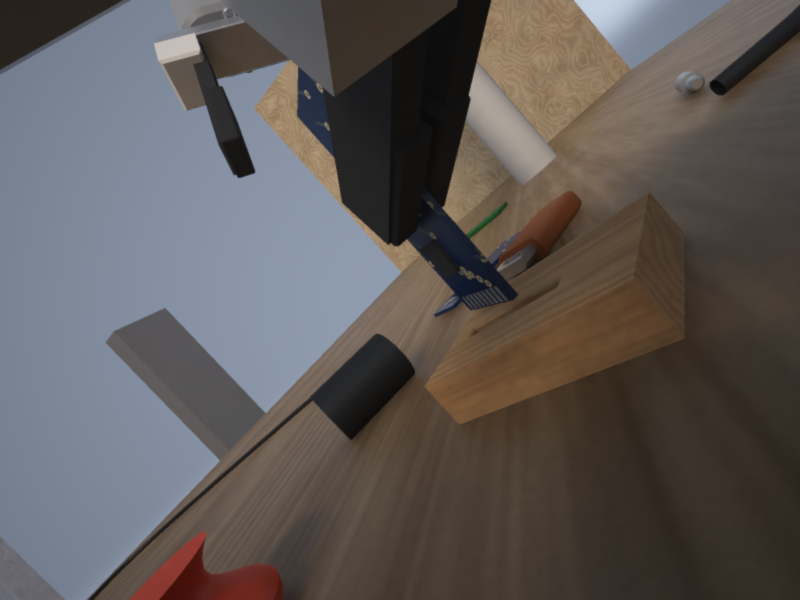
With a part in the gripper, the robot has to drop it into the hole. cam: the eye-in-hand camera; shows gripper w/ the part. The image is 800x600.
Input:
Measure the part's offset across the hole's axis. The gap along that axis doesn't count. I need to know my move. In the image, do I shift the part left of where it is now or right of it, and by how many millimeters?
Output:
Right of it, 1.9 mm
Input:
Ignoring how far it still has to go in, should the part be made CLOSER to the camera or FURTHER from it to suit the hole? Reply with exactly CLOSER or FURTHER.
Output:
CLOSER
